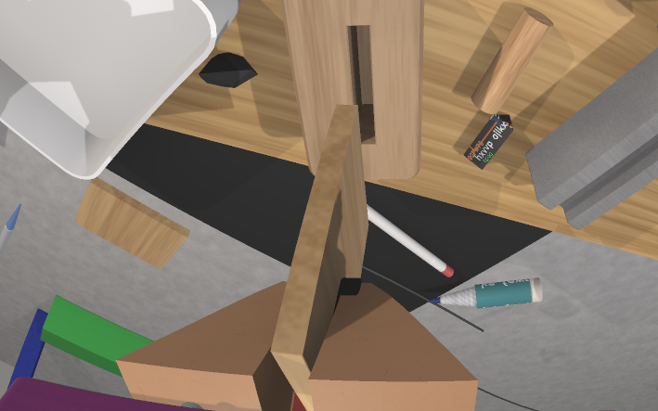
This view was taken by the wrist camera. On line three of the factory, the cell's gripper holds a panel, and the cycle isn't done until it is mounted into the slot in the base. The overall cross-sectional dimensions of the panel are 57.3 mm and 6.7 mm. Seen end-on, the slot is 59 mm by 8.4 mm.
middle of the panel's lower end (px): (354, 171)
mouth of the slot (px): (362, 90)
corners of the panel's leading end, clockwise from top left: (336, 104), (357, 104), (368, 224), (351, 223)
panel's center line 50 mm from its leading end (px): (329, 297)
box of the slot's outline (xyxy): [347, 26, 375, 144]
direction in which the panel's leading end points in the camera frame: [0.07, -0.75, 0.66]
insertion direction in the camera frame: [0.00, -0.73, 0.68]
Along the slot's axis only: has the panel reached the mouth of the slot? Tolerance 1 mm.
no
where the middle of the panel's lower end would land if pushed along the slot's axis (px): (363, 96)
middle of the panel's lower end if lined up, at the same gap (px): (352, 165)
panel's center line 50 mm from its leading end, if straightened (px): (341, 295)
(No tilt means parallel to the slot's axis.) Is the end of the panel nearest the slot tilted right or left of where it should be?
right
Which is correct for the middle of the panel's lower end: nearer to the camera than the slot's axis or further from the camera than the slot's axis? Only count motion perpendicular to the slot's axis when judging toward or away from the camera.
further
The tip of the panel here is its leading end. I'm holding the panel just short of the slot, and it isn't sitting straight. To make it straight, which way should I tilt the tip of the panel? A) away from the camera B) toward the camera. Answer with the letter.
A
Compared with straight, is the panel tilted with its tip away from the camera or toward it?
It's tilted with its tip toward the camera.
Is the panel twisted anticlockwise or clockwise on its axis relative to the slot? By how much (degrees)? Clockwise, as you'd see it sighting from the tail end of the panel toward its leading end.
0.0 degrees
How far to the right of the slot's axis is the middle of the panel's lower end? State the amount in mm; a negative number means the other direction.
+1
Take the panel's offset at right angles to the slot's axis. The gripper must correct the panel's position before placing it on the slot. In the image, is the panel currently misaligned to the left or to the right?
To the right
